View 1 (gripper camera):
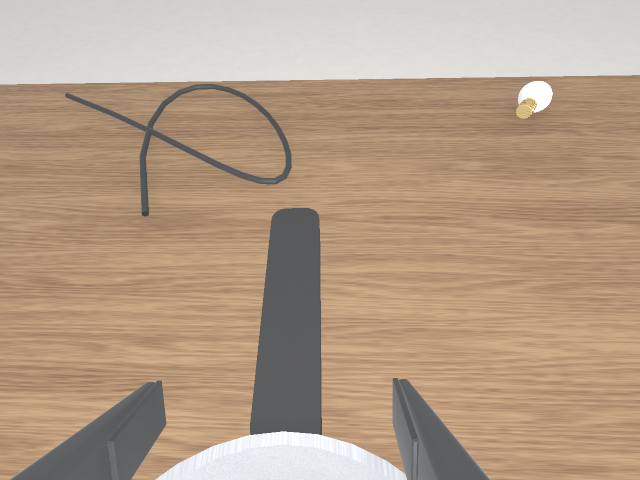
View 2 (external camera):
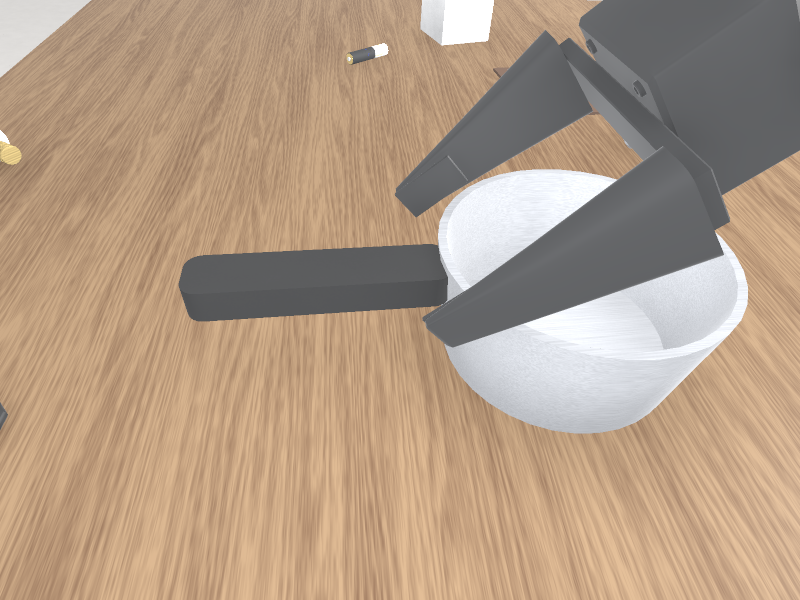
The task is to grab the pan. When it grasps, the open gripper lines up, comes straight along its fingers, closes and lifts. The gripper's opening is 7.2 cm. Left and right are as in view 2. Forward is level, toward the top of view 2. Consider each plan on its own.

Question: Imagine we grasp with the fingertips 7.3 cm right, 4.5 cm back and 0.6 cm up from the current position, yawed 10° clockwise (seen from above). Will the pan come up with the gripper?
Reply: No.

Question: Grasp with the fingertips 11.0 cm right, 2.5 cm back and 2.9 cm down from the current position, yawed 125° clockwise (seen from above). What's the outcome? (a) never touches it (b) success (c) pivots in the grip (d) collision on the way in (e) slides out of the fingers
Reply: d
